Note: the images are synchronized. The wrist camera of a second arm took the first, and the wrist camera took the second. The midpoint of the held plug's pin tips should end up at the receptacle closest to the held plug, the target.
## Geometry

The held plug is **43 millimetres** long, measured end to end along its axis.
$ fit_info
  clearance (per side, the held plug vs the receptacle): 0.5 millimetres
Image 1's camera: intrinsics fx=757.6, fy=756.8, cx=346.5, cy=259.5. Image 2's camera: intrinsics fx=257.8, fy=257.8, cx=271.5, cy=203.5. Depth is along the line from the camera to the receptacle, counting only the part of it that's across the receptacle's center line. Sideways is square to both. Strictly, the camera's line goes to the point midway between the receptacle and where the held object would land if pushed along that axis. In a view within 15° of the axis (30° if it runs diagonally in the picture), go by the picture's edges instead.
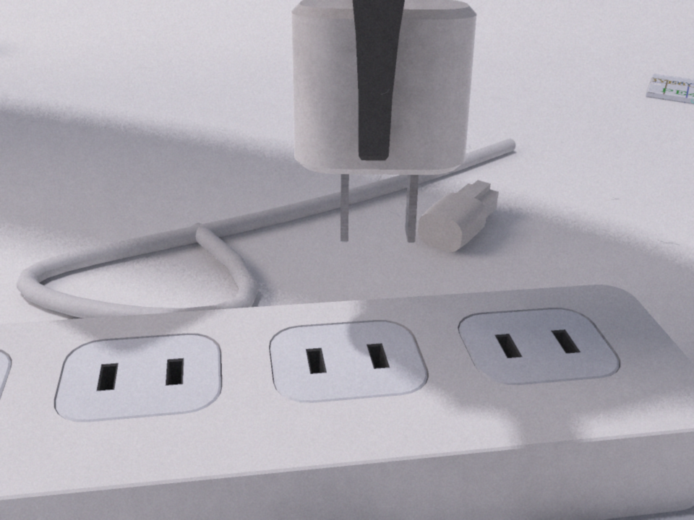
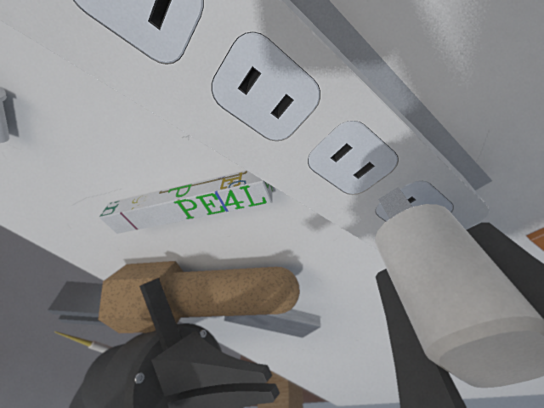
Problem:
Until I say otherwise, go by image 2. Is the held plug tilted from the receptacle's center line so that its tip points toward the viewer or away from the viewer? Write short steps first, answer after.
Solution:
If it were straight, the held plug would be seen about 49° from end-on
It's seen about 47° from end-on
Its back end leans 49 - 47 = 2° toward the viewer, so its tip points away from the viewer
Answer: Away

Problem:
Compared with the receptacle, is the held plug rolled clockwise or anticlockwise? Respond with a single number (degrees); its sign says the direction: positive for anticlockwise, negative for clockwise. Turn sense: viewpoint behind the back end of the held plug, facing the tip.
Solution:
-9
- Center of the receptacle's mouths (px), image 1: (347, 358)
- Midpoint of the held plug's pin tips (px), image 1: (377, 236)
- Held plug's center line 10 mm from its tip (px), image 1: (378, 187)
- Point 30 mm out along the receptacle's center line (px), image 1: (352, 227)
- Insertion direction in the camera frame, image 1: [-0.03, 0.86, 0.51]
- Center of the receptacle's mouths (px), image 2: (352, 162)
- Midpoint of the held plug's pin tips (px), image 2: (398, 205)
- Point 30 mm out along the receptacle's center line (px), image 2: (373, 221)
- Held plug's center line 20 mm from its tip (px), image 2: (432, 258)
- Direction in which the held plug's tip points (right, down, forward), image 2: [-0.03, -0.63, 0.77]
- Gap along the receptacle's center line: 24.4 mm
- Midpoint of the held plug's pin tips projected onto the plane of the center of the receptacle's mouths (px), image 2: (376, 159)
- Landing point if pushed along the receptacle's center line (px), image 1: (371, 337)

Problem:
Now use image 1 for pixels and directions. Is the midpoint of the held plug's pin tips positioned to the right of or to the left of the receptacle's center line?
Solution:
Right

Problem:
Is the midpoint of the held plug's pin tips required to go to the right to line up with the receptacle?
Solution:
No

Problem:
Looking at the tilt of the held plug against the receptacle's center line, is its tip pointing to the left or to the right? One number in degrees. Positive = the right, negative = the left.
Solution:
1
